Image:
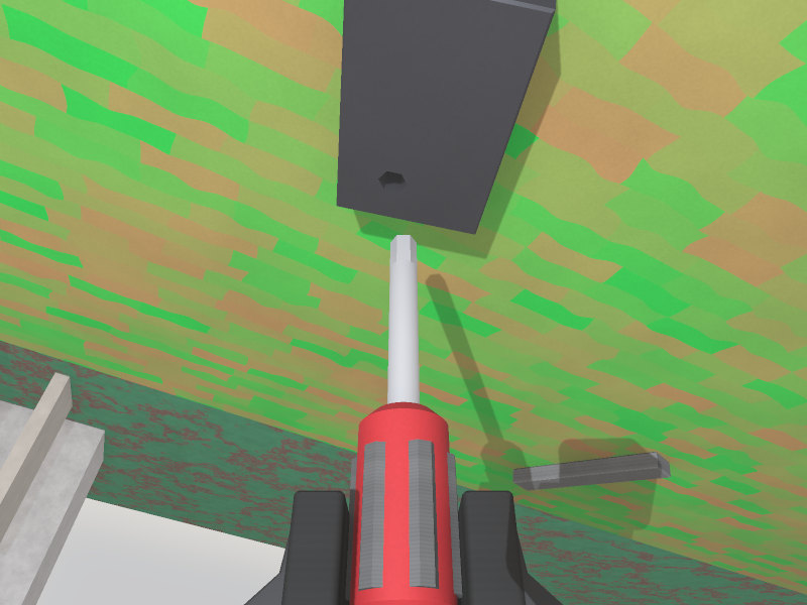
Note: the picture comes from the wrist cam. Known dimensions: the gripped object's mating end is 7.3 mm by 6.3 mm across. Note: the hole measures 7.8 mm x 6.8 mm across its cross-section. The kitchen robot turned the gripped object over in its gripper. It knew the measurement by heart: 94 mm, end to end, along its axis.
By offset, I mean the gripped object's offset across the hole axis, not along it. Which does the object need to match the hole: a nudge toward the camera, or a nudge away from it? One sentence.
It needs a nudge toward the camera.
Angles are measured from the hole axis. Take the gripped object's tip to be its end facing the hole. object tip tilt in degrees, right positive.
-9
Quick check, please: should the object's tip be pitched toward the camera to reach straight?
Yes
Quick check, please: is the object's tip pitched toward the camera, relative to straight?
No
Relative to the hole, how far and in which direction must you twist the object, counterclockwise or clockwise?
Twist it 7° clockwise.
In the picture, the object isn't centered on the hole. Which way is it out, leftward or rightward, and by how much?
Rightward, 6.4 mm
